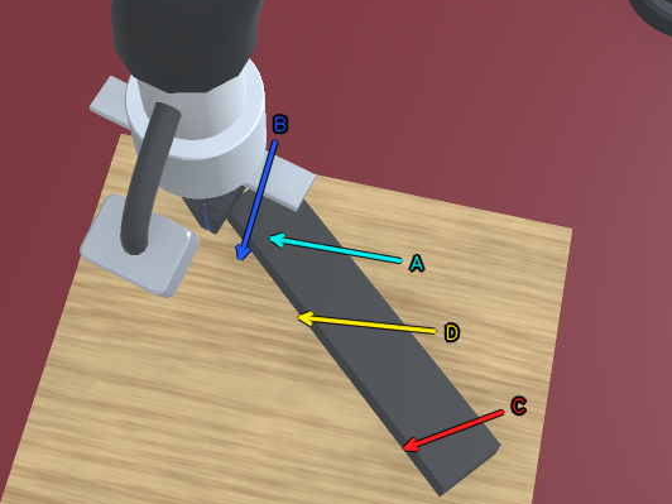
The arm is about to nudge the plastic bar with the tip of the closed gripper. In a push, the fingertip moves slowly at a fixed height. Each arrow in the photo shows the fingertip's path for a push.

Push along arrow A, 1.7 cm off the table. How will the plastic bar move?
It slides, and turns counterclockwise by about 15° (seen from above).
